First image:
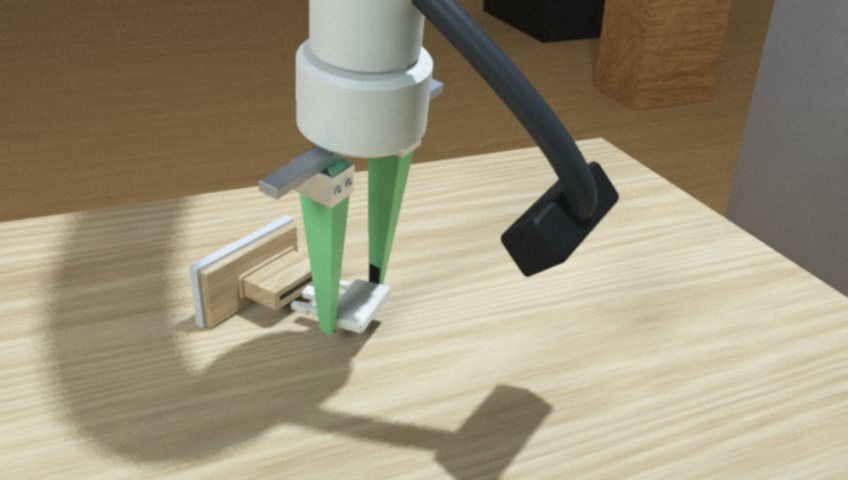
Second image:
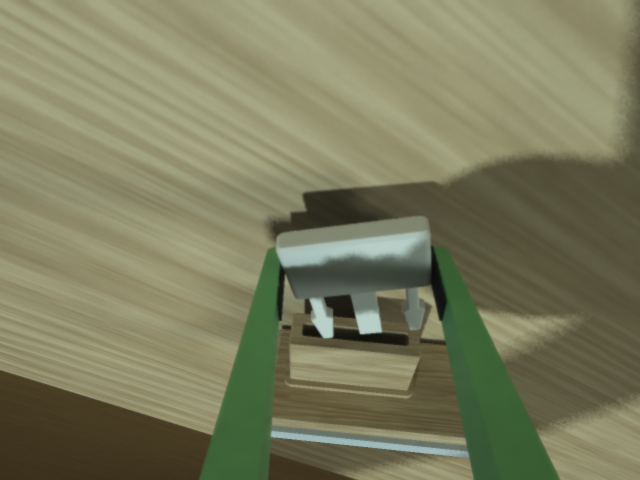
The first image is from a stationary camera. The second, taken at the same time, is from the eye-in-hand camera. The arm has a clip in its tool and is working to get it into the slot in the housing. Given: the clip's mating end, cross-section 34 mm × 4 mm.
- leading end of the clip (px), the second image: [370, 328]
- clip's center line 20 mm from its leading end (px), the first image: [335, 299]
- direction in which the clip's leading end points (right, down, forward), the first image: [-0.92, -0.20, 0.34]

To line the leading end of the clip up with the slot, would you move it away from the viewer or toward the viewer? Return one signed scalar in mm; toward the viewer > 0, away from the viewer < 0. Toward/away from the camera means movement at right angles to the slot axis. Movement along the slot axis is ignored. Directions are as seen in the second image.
-1

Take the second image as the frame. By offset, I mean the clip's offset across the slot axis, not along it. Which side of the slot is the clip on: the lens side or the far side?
the lens side
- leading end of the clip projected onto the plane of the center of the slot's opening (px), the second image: [368, 340]
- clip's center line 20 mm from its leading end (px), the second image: [363, 292]

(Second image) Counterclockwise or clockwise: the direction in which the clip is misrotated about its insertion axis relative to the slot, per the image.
counterclockwise

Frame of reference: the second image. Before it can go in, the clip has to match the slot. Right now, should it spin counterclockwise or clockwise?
clockwise
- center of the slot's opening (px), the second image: [355, 334]
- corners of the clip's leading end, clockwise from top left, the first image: [317, 274], [318, 279], [291, 309], [290, 303]
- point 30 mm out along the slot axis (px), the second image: [364, 280]

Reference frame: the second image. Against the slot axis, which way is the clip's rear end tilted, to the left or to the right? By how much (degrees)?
12° left
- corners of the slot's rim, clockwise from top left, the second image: [303, 322], [408, 332], [408, 346], [301, 335]
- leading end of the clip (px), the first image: [304, 291]
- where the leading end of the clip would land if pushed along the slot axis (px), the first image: [295, 287]
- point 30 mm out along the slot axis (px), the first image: [339, 303]
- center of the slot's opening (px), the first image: [300, 286]

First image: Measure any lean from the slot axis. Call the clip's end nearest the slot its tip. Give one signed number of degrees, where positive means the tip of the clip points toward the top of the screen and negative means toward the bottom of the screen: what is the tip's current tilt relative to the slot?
-9

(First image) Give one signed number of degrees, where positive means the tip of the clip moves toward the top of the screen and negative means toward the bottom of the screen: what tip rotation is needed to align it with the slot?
9

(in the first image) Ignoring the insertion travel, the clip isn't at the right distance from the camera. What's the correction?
Move it farther from the camera.
